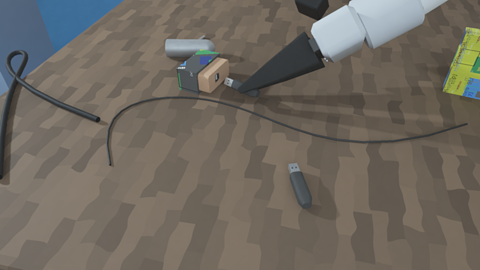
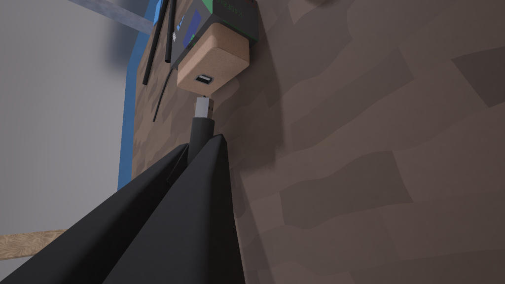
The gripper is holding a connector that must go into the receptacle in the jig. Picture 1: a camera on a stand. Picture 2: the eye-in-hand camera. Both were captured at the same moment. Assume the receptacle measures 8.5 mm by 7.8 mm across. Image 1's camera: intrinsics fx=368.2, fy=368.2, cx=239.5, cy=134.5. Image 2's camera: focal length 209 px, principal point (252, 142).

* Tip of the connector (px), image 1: (226, 80)
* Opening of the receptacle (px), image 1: (217, 77)
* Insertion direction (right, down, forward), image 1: [-0.89, -0.29, 0.36]
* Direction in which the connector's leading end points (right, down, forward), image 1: [-0.78, -0.40, 0.49]
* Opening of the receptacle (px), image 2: (204, 79)
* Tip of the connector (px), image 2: (206, 99)
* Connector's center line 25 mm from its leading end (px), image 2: (201, 141)
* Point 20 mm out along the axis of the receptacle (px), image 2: (203, 110)
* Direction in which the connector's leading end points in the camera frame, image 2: [0.09, -0.99, 0.09]
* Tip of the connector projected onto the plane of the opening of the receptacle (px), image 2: (206, 79)
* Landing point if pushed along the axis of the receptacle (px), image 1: (217, 78)
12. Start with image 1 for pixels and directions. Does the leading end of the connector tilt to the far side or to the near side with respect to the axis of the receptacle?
Far side
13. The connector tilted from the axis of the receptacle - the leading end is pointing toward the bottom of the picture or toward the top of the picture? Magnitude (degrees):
Up, 6.7 degrees
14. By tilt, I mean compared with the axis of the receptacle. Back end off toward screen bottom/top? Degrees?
Toward screen bottom, 6.7°
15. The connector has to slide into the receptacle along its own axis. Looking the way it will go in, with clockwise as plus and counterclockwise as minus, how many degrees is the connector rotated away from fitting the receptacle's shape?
+31.8°
